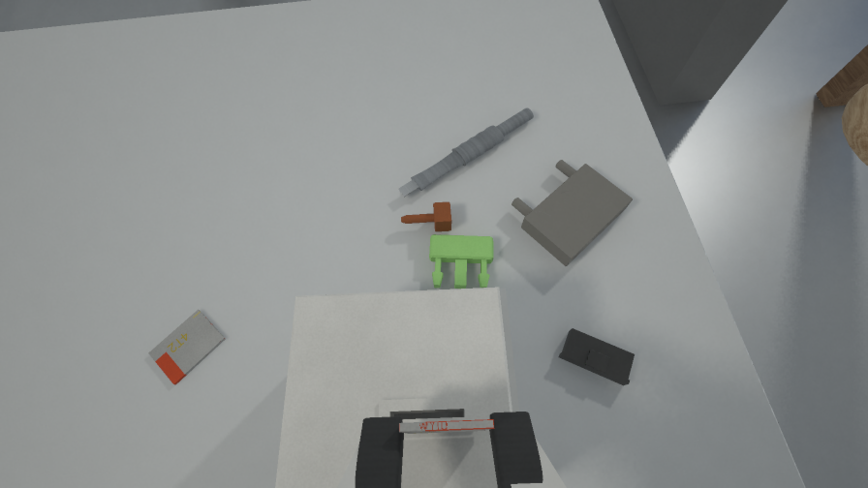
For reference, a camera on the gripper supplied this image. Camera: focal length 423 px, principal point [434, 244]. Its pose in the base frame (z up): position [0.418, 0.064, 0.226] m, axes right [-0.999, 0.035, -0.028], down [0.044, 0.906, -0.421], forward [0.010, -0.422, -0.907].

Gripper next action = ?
Move the gripped memory card 6.3 mm left and 4.4 mm up in the image. Then slide it straight in.
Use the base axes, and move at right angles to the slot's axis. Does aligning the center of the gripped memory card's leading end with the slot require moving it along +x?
yes
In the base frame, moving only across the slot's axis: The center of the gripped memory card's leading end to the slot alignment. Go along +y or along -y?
-y
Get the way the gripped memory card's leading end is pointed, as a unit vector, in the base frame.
[0.00, 0.00, -1.00]
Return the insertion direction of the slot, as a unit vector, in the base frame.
[0.00, 0.00, -1.00]
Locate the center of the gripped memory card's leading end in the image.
[446, 428]
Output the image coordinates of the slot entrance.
[427, 414]
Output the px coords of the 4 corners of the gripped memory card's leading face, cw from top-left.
[409, 426], [483, 423], [484, 430], [409, 433]
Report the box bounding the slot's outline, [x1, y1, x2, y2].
[389, 408, 464, 420]
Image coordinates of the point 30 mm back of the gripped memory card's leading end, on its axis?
[446, 425]
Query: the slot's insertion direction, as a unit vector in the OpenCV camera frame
[0.03, 0.42, 0.91]
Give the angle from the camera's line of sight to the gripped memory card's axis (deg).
1°
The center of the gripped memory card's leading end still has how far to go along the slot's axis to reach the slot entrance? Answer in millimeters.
Hard to tell from nearly end-on: about 0 to 14 mm. A side view would settle it.
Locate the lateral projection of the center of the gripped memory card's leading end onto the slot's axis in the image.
[427, 414]
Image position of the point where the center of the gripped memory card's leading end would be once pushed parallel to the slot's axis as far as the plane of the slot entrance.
[446, 428]
